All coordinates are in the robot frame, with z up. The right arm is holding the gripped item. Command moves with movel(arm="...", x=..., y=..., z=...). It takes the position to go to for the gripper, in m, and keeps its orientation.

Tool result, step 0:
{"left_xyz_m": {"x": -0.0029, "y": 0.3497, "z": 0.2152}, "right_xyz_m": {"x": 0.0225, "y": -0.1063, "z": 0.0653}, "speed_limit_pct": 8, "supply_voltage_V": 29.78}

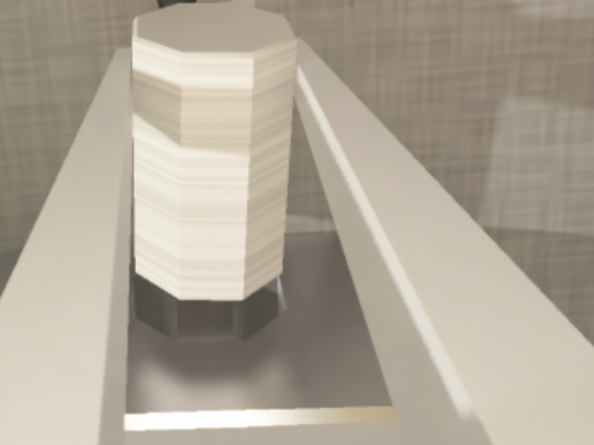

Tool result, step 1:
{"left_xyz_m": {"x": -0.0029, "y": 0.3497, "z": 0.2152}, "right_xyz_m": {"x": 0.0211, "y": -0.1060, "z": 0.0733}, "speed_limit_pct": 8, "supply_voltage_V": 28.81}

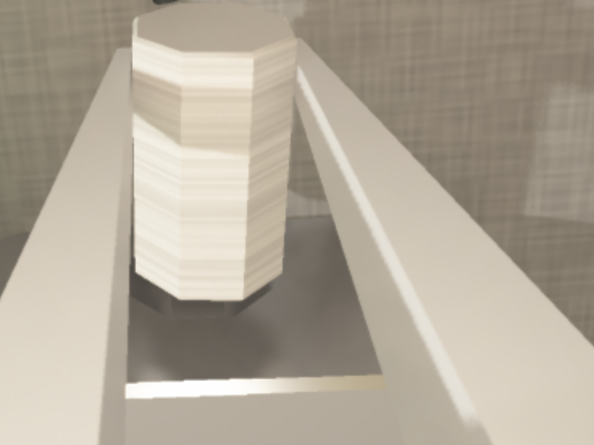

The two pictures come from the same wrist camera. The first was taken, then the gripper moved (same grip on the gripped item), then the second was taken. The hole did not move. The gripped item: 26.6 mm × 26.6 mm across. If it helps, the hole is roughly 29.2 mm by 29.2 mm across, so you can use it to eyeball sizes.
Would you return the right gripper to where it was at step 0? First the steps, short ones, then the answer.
Now at {"x": 0.0211, "y": -0.1060, "z": 0.0733}
Move by {"x": 0.0014, "y": -0.0003, "z": -0.0080}
x: 0.0211 + 0.0014 = 0.0225
y: -0.1060 - 0.0003 = -0.1063
z: 0.0733 - 0.0080 = 0.0653
=> movel(arm="right", x=0.0225, y=-0.1063, z=0.0653)

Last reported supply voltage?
28.81 V
